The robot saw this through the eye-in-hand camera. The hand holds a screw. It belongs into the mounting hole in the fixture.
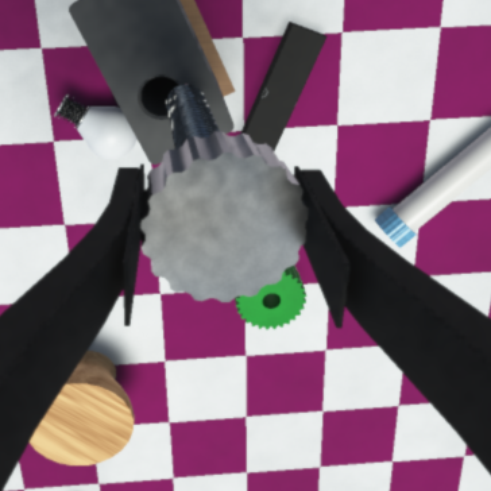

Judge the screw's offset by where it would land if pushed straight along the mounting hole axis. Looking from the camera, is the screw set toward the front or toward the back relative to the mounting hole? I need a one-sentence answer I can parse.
It is set toward the back.

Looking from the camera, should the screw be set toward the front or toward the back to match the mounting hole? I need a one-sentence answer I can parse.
It should be set toward the front.

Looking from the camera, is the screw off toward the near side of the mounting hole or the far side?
Far side

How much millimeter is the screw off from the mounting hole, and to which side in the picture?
9.6 mm to the right

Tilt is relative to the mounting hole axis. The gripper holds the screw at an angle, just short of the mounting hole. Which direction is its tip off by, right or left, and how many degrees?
Left, 3 degrees
